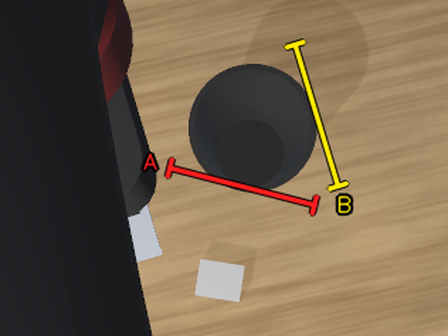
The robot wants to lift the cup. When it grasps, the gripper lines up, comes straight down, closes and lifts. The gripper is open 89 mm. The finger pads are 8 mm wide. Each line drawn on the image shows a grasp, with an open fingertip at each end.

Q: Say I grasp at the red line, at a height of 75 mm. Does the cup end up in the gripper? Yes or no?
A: No
